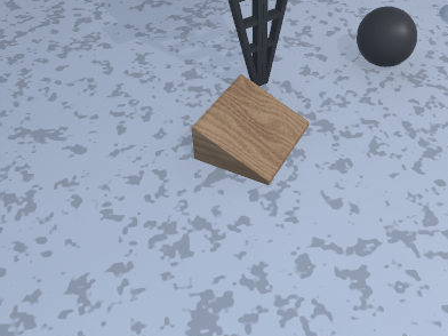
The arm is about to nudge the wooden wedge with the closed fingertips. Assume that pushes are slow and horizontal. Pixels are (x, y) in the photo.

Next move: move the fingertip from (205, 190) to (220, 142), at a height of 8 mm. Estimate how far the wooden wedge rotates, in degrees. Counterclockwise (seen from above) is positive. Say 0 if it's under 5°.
-11
